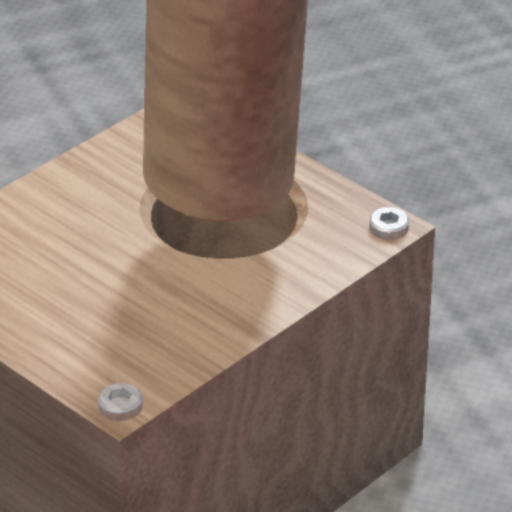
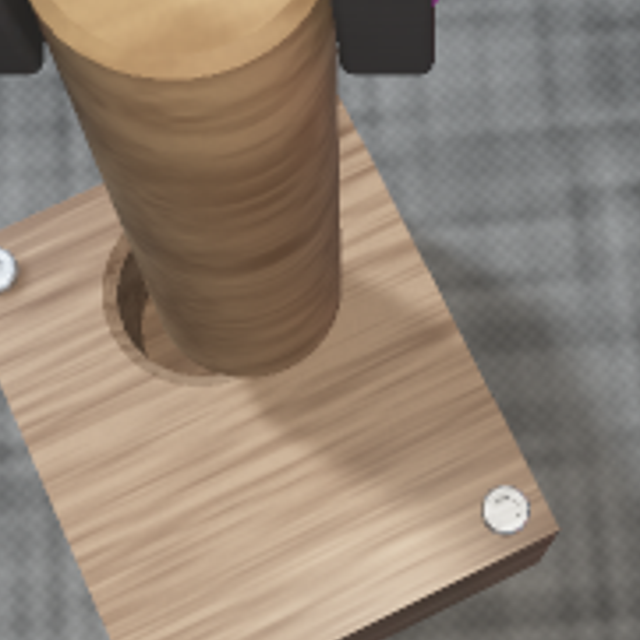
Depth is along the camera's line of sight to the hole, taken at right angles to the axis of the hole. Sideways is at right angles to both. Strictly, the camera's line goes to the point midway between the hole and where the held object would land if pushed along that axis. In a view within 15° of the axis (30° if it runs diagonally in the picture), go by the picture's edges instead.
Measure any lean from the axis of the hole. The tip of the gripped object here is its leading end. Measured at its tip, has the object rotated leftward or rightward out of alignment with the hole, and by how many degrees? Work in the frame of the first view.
Leftward, 3°
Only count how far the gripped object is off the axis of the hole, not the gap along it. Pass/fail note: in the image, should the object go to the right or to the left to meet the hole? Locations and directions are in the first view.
To the right
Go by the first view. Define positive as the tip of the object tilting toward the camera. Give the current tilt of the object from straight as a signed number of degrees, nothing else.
-2
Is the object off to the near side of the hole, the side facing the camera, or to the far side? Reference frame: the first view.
near
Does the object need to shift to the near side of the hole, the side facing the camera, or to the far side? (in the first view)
far
